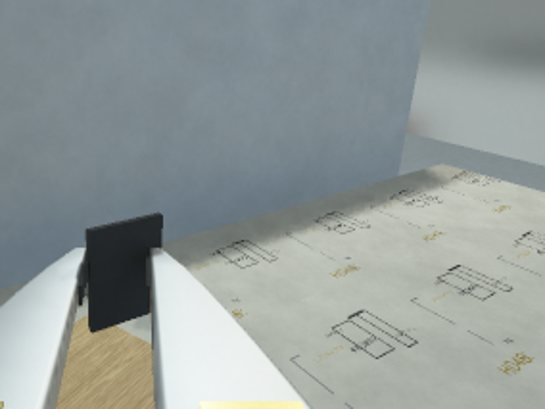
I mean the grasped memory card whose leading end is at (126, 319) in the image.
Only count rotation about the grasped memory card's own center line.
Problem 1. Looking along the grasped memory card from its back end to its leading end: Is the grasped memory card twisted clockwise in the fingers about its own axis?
no
